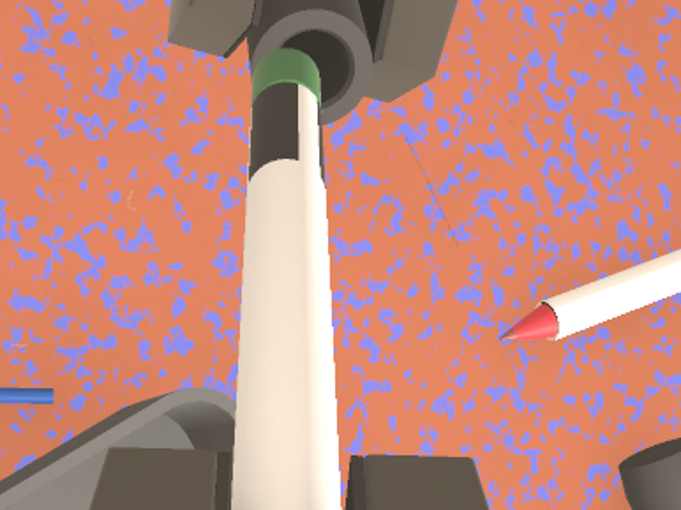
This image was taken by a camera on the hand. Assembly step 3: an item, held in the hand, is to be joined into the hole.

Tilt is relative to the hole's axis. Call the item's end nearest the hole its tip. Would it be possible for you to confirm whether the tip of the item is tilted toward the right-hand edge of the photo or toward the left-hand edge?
It is tilted toward the right-hand edge.
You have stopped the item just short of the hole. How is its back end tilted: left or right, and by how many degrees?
Left, 3°
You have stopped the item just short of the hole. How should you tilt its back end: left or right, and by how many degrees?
Right, 3°
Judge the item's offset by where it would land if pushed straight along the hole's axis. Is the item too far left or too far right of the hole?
left
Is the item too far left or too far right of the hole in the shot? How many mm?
Left, 3.8 mm
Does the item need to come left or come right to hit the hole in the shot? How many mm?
Right, 3.8 mm
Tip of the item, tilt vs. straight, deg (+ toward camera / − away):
-4°
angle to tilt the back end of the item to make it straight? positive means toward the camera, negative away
-4°
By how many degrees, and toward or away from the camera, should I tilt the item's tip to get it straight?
4 degrees, toward the camera.
